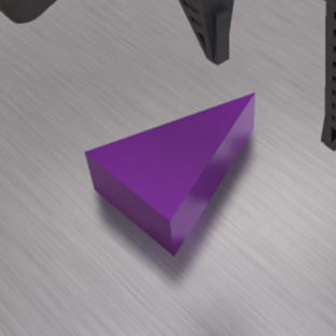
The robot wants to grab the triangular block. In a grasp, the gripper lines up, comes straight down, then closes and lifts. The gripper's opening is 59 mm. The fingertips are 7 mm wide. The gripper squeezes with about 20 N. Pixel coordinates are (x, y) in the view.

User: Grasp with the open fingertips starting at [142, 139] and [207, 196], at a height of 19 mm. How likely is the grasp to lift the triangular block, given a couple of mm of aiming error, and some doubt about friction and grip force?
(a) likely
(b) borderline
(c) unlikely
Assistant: a
